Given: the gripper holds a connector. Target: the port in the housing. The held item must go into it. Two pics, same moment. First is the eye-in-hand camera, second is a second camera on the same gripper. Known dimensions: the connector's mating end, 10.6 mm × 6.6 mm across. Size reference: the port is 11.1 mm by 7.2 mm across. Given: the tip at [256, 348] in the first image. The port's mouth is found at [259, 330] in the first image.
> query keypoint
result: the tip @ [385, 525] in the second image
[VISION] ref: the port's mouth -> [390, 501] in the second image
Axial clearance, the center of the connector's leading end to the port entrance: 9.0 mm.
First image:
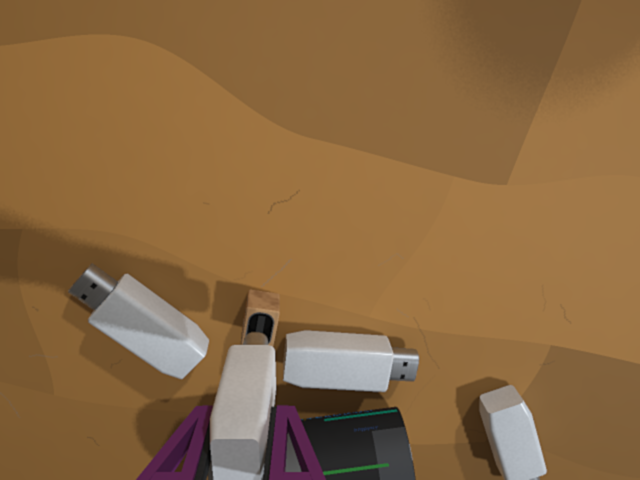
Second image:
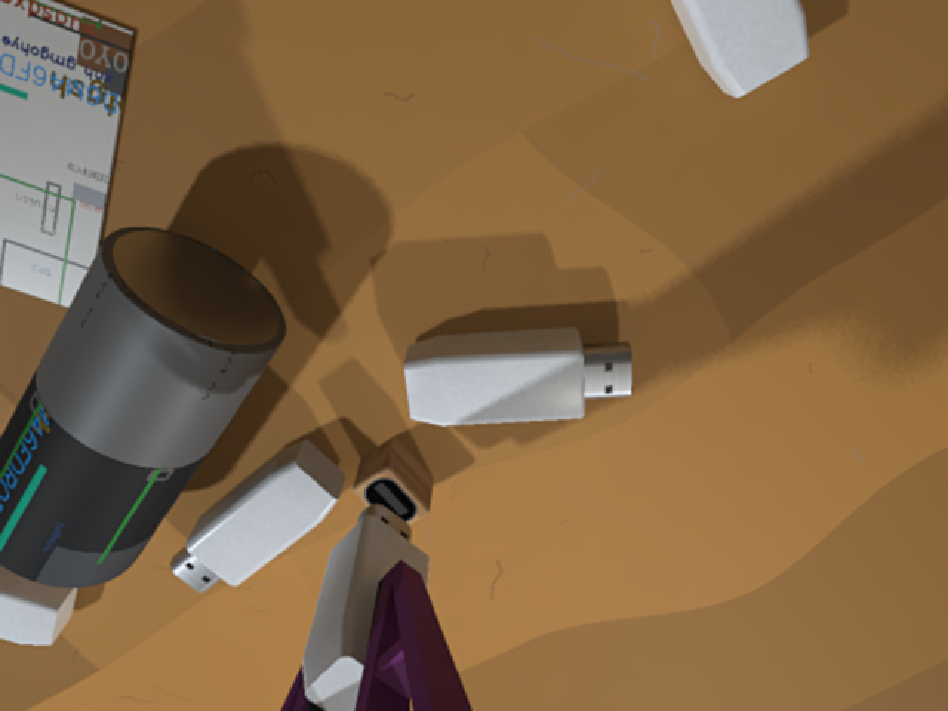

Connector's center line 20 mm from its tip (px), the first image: [248, 393]
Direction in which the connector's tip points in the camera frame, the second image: [0.00, -0.38, 0.92]
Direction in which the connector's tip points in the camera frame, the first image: [0.00, -0.38, 0.92]
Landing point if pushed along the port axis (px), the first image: [257, 331]

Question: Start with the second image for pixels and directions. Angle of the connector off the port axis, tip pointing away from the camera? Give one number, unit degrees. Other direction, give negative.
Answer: 3.6

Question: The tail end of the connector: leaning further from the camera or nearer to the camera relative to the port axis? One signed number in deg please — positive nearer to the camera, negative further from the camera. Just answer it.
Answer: 3.6
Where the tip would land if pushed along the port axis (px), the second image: [390, 498]

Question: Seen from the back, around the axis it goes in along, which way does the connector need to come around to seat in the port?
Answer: Clockwise

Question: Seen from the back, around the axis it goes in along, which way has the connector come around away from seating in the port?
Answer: Counterclockwise

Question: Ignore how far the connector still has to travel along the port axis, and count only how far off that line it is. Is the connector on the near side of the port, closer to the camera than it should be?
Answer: Yes

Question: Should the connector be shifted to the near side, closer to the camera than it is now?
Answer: No
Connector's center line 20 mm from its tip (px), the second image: [373, 594]
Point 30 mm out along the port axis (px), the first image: [256, 393]

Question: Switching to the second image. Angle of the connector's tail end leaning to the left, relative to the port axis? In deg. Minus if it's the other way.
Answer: -1.3
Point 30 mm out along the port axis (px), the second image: [369, 607]

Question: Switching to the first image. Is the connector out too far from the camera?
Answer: Yes
